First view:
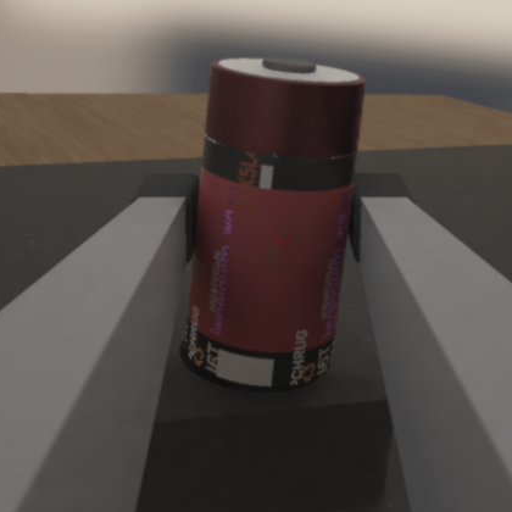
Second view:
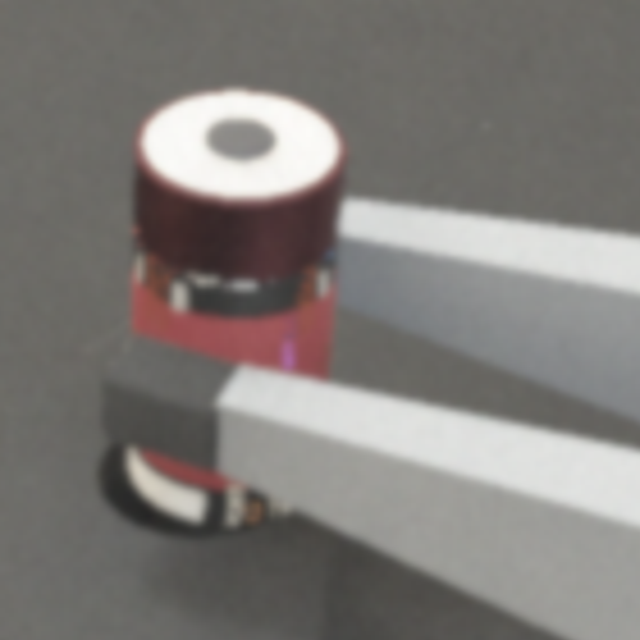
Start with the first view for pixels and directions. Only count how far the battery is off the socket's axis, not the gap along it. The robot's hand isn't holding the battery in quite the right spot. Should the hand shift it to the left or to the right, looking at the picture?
It should shift it to the left.
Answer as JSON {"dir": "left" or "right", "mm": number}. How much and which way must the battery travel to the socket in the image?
{"dir": "left", "mm": 1.0}
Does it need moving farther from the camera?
Yes.
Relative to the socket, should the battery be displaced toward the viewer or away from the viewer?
Away from the viewer
